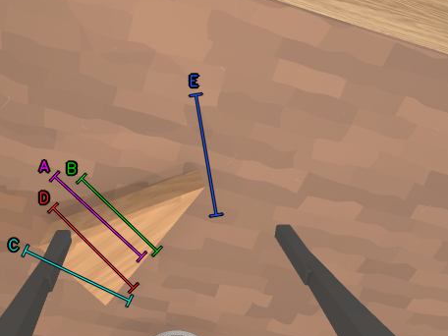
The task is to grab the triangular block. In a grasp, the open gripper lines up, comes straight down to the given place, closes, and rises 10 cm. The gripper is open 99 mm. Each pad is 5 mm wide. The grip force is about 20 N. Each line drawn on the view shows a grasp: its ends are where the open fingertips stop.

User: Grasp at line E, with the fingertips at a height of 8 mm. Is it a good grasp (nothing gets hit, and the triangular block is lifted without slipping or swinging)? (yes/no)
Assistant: no
